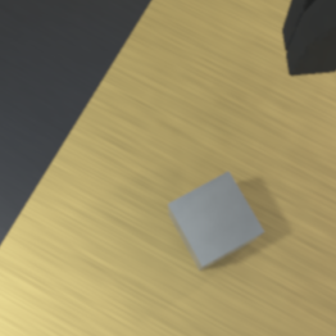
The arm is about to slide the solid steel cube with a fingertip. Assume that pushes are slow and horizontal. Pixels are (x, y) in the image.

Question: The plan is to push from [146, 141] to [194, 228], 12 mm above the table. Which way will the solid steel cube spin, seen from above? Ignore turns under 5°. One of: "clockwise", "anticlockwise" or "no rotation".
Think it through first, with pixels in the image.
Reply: In the image, it goes mostly down.
The center of mass is at [213, 222].
The push's line passes left of the center of mass.
Pushing down, left of the center of mass, turns it counterclockwise.
Answer: anticlockwise
